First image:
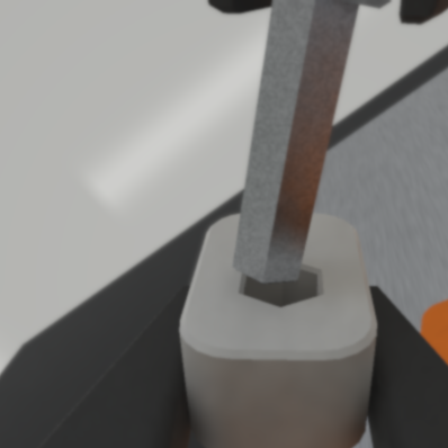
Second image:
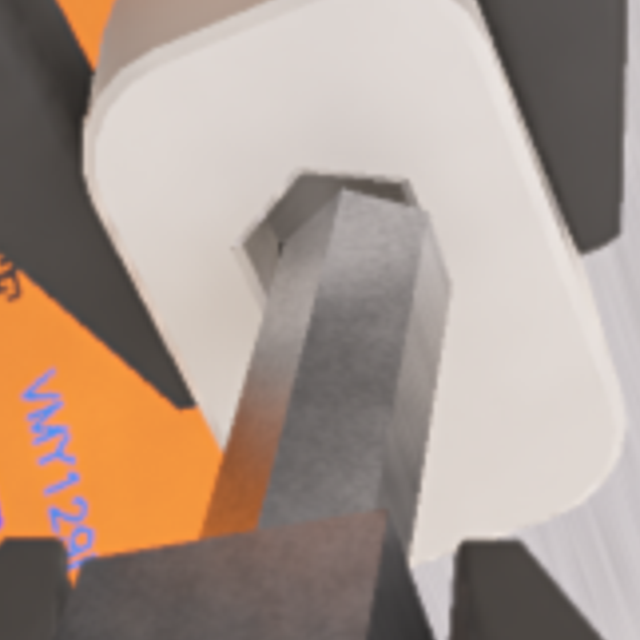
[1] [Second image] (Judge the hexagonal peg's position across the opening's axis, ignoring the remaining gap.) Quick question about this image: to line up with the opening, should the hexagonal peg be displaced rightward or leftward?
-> It should be displaced leftward.
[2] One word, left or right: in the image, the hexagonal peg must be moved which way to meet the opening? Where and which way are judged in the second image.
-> left
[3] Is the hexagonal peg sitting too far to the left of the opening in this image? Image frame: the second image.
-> No
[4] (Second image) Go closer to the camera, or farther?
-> Farther.
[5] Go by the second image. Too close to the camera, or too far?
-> Too close.
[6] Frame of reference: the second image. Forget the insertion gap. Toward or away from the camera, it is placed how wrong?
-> Too much toward the camera
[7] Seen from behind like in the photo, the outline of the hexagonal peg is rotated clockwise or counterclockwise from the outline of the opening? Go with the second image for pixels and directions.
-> clockwise
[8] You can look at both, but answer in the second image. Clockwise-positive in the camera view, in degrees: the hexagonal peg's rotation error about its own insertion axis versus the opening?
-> 5°
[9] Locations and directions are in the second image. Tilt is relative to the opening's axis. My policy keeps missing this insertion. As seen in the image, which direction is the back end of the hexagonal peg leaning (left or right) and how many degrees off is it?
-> Left, 9 degrees
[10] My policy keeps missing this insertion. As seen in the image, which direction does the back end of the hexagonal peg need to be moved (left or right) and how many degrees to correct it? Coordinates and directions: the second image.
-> Right, 9 degrees
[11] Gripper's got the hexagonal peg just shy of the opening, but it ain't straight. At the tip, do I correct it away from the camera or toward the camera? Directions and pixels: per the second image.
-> Away
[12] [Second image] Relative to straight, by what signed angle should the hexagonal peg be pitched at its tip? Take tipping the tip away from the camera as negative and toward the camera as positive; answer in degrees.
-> -3°
